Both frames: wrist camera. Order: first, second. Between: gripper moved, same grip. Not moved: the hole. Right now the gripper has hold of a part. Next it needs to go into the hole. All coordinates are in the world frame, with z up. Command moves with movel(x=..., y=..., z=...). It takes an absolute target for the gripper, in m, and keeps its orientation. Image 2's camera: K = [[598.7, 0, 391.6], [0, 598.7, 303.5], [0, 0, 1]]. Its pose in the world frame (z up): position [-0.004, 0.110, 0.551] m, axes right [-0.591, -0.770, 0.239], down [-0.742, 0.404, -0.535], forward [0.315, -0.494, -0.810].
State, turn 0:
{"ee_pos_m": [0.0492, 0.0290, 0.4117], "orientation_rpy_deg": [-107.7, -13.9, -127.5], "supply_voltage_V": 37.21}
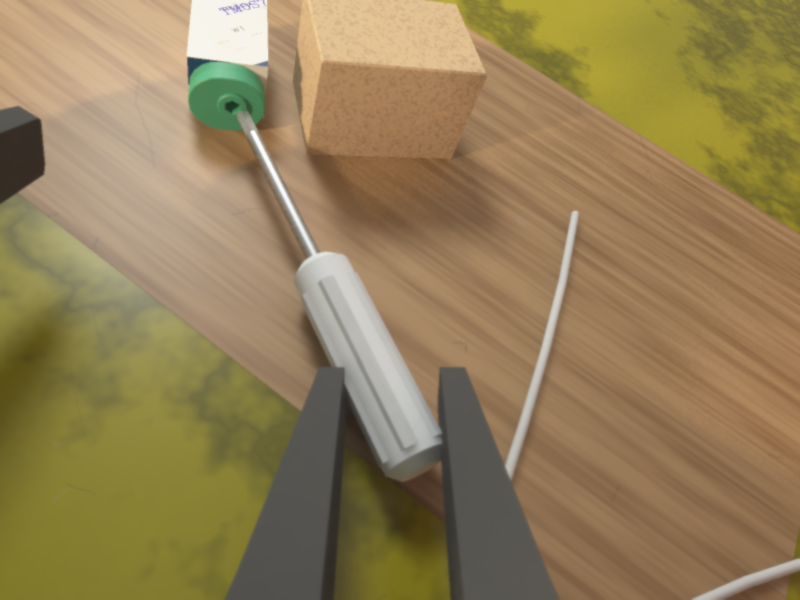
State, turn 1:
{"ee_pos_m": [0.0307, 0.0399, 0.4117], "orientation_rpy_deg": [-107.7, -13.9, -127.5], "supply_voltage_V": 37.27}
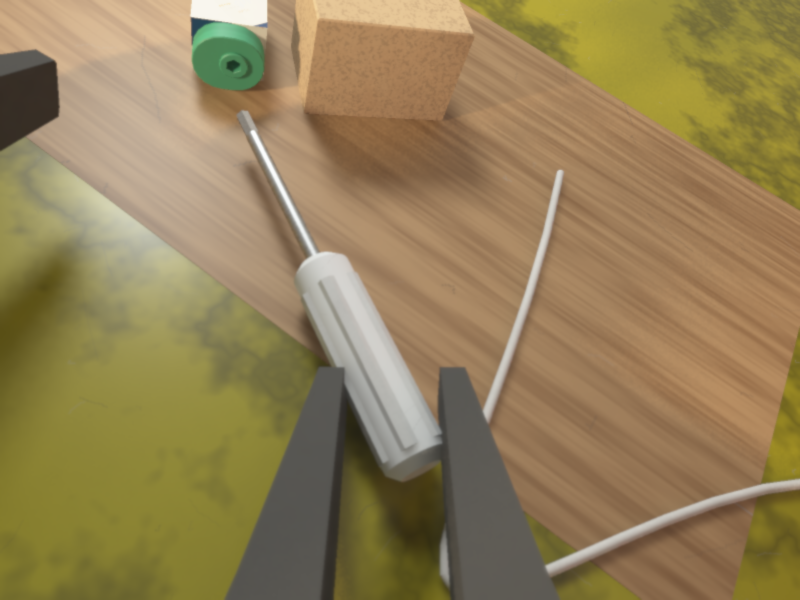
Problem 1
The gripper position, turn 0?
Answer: [0.0492, 0.0290, 0.4117]

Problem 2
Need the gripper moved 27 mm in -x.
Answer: movel(x=0.0037, y=0.0399, z=0.4117)
